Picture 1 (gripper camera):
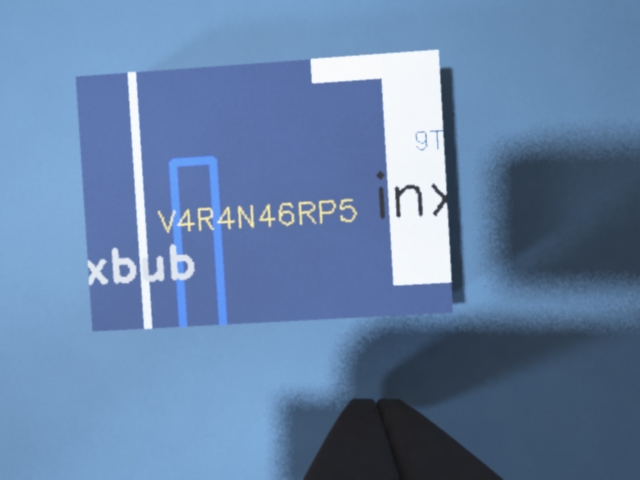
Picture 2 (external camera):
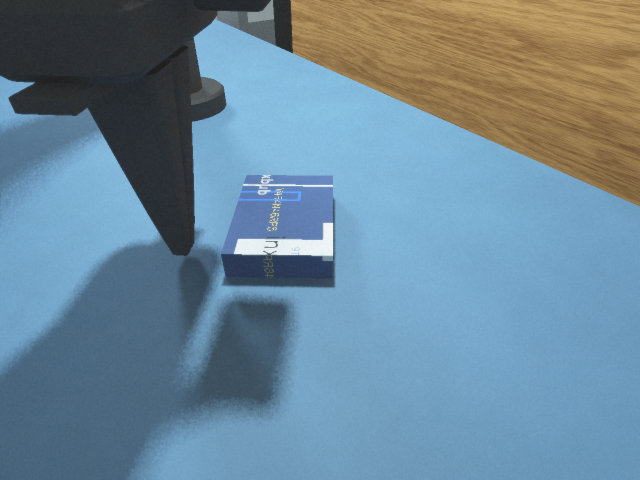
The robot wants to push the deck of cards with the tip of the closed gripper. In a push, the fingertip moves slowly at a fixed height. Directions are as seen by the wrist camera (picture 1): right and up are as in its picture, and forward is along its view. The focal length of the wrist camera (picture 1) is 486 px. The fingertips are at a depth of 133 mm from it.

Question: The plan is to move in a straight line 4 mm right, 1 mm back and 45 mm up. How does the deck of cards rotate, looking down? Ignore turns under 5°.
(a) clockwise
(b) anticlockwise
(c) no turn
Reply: b

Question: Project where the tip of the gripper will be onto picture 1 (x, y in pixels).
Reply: (389, 249)

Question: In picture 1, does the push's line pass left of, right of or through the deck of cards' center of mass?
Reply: Right of it
